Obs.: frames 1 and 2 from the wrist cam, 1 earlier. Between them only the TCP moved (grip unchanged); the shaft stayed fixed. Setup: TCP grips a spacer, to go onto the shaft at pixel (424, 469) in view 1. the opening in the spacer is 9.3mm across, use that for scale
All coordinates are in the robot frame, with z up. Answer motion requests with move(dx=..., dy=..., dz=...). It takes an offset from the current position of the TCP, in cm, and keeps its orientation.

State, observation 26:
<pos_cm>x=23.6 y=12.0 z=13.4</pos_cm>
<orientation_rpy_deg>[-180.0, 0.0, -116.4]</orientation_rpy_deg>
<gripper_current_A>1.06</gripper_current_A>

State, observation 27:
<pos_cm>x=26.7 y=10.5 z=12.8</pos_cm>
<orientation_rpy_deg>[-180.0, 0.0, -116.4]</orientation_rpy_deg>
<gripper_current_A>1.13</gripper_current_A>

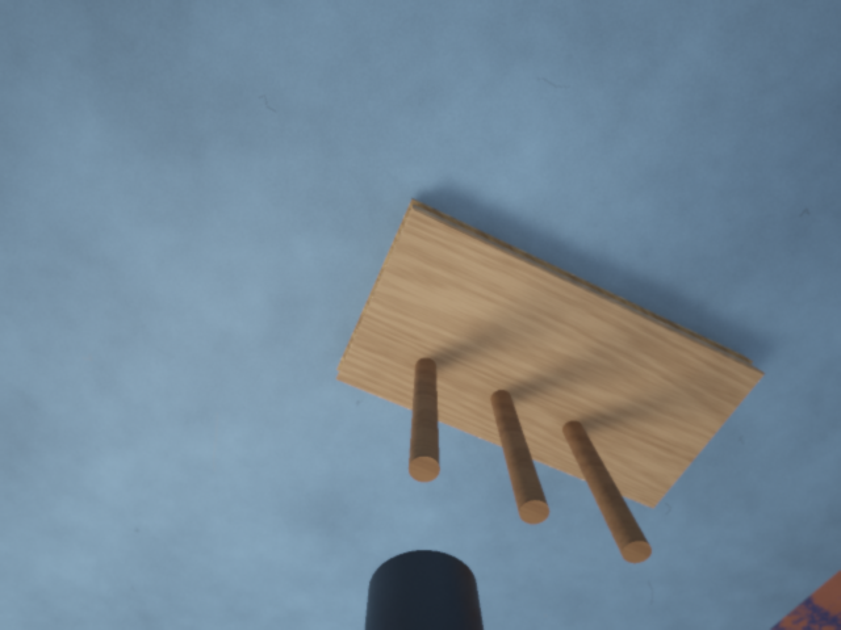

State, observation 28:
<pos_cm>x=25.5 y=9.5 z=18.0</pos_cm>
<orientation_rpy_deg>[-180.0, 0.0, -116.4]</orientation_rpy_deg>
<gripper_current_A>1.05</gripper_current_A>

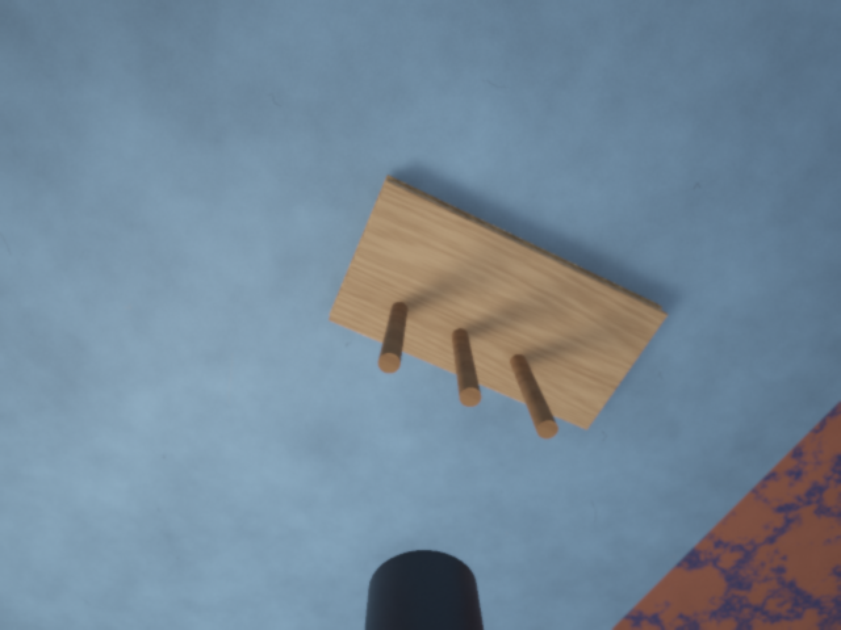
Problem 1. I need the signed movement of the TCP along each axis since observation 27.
x=-1.2 y=-1.0 z=5.2
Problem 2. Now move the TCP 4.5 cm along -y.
move(dx=0.0, dy=-4.5, dz=0.0)
